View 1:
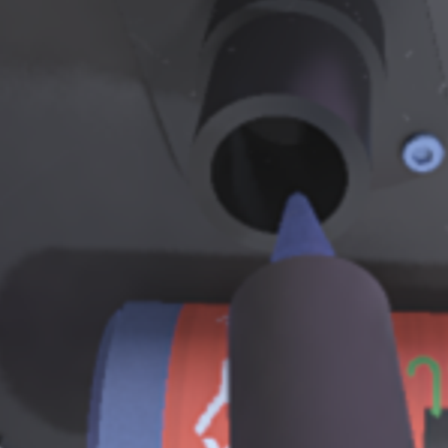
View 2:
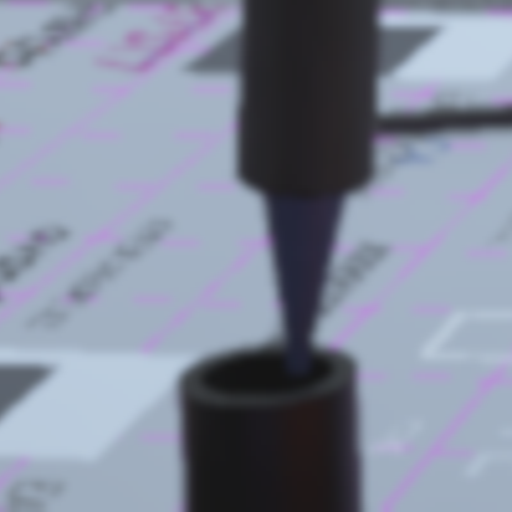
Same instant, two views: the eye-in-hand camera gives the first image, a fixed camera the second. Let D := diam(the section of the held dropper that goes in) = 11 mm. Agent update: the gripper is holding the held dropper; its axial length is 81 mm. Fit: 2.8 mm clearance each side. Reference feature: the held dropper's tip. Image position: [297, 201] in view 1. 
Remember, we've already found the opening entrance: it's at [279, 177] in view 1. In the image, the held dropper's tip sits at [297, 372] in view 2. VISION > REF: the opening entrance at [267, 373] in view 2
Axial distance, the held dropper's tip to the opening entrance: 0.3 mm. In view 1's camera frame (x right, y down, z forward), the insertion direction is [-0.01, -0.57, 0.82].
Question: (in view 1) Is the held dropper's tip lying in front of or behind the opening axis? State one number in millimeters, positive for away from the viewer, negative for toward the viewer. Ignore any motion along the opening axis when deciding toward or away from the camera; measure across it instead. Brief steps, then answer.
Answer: View 1: tip at [297, 201], opening at [279, 177]
View 2: tip at [297, 372], opening at [267, 373]
Let g be the gap along the axis, d the offset away from view 1's camera, and s the offset to the right in view 1
s ≈ 2.4 mm
In view 1 it looks 2.7 mm out along the axis: 0.51 g + 0.86 d - 0.01 s = 2.7
In view 2 it looks -0.2 mm out along the axis: 0.94 g - 0.29 d + 0.16 s = -0.2
Solving: g = 0.3 mm, d = 3.0 mm
=> +3.0
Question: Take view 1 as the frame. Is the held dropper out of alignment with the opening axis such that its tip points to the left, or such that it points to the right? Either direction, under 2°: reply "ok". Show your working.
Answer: Tip at [297, 201]
30 mm back along its center line: [312, 358]
If it were straight, that would be at [281, 359]
The difference has a component of 31.0 px to the right
At about 10.01 px/mm, that's 31.0 / 10.01 = 3.1 mm
Its tail end leans asin(3.1 / 30) = 6° that way, so its tip points to the left
=> Left
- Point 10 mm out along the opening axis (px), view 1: [273, 222]
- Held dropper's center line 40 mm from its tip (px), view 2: [310, 42]
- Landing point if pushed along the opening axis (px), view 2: [298, 374]
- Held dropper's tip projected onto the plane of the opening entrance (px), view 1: [297, 200]
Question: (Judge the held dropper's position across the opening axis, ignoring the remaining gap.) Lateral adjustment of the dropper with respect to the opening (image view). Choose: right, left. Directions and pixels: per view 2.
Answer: Left
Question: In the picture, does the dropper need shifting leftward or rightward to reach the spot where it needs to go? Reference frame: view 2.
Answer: It needs shifting leftward.
